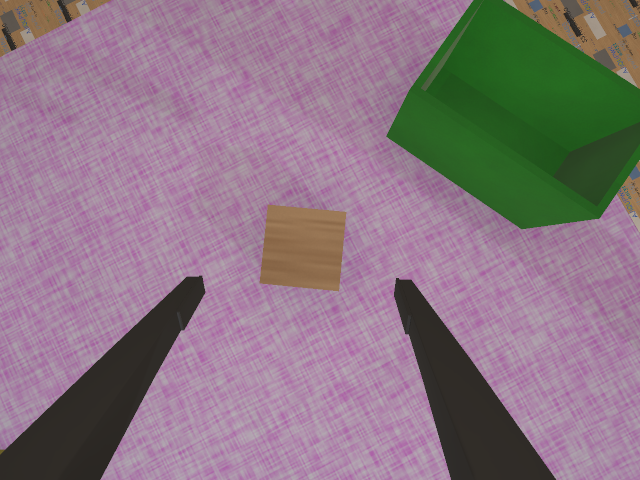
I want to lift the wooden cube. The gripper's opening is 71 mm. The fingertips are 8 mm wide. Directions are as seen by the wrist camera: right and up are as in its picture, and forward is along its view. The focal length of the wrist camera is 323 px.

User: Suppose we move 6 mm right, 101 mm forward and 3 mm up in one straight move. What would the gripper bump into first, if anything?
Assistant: The table
